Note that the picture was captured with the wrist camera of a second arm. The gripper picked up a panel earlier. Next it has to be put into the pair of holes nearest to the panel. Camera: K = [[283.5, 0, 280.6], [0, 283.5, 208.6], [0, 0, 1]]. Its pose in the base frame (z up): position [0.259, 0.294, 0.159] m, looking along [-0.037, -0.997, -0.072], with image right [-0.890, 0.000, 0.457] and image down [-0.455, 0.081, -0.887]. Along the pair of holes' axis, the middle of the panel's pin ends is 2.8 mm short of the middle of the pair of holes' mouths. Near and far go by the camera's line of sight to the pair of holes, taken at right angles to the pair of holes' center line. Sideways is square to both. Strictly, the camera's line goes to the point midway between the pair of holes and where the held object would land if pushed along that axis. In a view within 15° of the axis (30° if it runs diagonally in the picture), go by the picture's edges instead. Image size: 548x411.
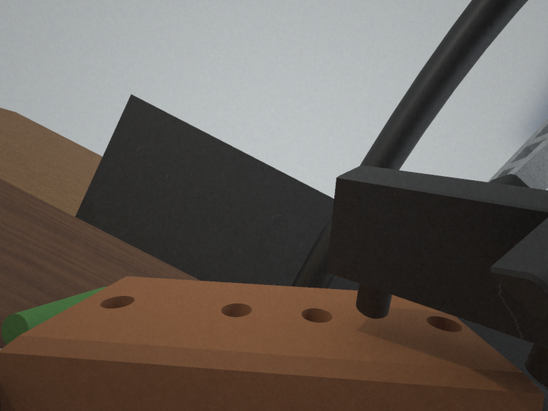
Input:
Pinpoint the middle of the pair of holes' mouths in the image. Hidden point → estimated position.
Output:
(379, 319)
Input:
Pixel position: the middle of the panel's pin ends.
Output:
(448, 339)
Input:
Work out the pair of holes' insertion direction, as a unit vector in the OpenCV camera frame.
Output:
[-0.05, 0.99, 0.09]
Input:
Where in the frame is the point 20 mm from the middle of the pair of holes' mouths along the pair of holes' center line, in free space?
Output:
(386, 240)
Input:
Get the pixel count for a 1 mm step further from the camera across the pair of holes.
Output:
1.7
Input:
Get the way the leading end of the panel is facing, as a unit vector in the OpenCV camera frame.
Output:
[-0.04, 0.94, 0.34]
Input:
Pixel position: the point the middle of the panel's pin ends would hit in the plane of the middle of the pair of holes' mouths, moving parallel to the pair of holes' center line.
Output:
(447, 352)
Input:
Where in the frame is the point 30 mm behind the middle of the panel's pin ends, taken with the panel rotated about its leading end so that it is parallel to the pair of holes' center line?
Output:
(464, 192)
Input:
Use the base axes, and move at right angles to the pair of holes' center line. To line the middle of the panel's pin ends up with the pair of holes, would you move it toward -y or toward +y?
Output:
-y
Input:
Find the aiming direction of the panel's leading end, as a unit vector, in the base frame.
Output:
[-0.41, -0.26, -0.88]
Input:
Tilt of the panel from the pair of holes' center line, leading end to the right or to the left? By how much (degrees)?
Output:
left, 6.0°
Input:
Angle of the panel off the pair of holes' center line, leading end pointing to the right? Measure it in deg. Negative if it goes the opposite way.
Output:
-6.0
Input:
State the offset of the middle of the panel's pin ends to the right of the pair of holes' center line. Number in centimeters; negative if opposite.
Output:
+1.4
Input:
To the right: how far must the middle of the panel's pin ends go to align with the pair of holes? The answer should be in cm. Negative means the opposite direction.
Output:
-1.4
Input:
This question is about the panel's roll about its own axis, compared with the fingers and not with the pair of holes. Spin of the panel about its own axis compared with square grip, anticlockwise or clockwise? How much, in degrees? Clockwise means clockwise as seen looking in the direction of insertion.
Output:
clockwise, 23.3°
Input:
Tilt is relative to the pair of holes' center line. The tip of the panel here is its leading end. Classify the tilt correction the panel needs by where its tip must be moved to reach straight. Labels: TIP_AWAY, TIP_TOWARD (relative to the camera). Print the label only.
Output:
TIP_TOWARD
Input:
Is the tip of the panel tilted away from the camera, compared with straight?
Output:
Yes
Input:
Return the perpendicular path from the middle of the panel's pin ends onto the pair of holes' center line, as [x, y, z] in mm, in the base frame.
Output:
[8.6, -13.1, -3.8]
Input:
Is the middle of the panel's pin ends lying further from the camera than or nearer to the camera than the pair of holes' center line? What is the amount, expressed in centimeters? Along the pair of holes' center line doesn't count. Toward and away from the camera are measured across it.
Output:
nearer, 0.7 cm
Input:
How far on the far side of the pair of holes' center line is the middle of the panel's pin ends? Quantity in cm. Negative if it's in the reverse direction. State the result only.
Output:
-0.7
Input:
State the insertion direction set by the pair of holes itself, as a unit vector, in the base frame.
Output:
[-0.42, -0.01, -0.91]
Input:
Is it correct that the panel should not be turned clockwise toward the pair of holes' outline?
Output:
Yes
